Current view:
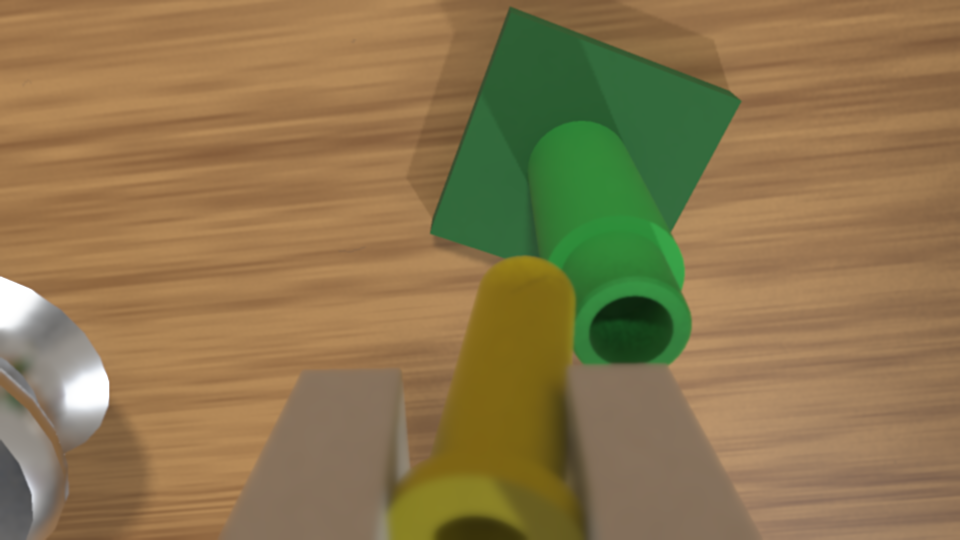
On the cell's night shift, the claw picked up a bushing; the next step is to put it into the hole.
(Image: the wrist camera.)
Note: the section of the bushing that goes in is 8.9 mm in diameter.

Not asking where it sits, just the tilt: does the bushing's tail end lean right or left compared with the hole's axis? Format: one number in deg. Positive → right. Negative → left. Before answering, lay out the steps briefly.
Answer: Tip at [525, 299]
20 mm back along its center line: [500, 452]
If it were straight, that would be at [540, 452]
The difference has a component of 39.7 px left
At about 14.88 px/mm, that's 39.7 / 14.88 = 2.7 mm
Its tail end leans asin(2.7 / 20) = 8° that way, so its tip points right
So: -8

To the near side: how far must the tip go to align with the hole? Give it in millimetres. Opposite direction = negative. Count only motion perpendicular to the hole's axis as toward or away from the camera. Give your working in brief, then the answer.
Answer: Tip at [525, 299], hole at [631, 332]
Gap along the axis ≈ 10.6 mm
Pushed straight in, it lands at [520, 247]
Its miss has a component of 105.8 px to the near side
Scale that way ≈ 8.05 px/mm
Offset = 105.8 / 8.05 = 13.1 mm
So: -13.1
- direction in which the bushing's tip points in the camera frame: [0.14, -0.47, 0.87]
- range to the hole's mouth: 8.2 cm
